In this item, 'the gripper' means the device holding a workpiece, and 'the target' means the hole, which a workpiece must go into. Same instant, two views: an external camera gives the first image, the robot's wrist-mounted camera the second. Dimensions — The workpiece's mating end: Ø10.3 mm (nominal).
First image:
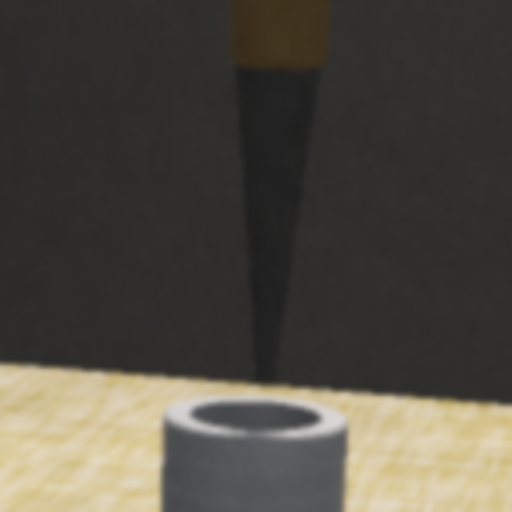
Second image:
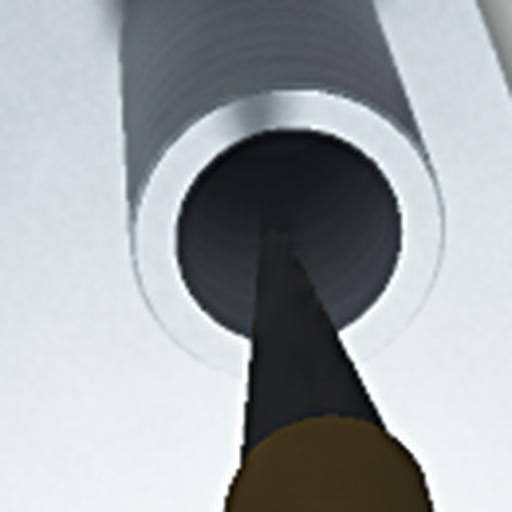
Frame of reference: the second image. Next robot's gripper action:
It's lined up and straight, so guide it straight in.
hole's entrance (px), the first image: (255, 415)
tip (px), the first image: (265, 385)
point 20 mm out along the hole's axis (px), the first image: (262, 254)
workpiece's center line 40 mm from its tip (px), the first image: (278, 57)
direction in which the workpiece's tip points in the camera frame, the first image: [-0.03, 0.99, 0.12]
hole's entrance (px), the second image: (289, 236)
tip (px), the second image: (274, 243)
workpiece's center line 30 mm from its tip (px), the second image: (312, 435)
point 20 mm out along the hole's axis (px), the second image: (312, 349)
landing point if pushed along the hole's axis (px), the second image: (270, 222)
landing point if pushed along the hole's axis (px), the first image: (264, 418)
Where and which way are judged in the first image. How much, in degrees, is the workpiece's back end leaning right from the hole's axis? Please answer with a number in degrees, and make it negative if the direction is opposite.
0
